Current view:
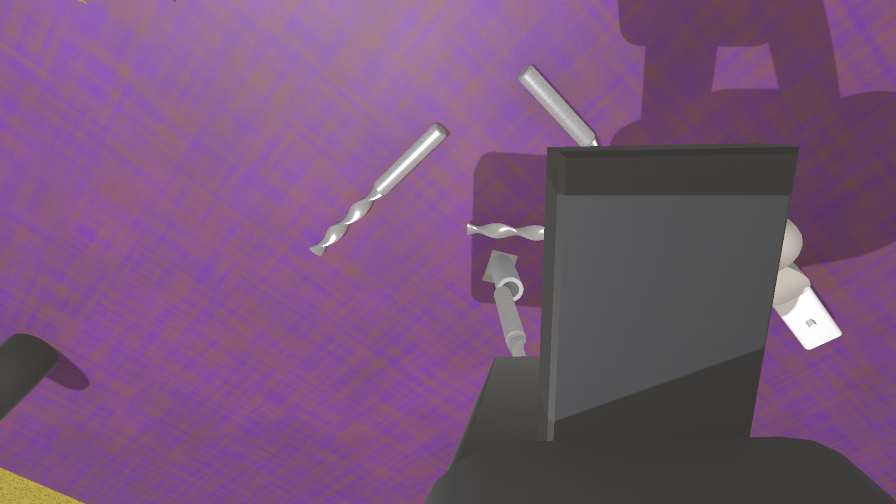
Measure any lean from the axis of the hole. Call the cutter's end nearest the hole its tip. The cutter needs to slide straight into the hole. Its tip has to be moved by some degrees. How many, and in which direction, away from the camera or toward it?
2 degrees, away from the camera.
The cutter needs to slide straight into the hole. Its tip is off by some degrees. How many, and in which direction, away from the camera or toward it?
2 degrees, toward the camera.
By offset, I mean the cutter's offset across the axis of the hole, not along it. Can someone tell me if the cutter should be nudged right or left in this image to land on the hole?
It should be nudged right.
